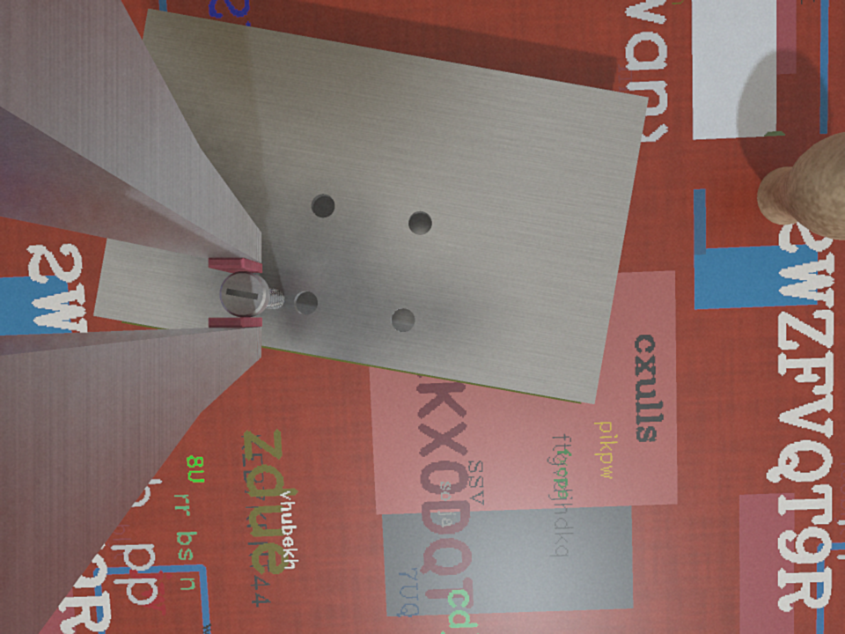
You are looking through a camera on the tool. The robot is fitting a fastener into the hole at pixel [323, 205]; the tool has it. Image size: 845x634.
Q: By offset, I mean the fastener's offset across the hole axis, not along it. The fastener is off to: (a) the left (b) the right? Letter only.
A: a
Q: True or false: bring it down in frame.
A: False
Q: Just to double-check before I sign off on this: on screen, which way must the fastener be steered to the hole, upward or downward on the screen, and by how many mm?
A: Upward, 23 mm
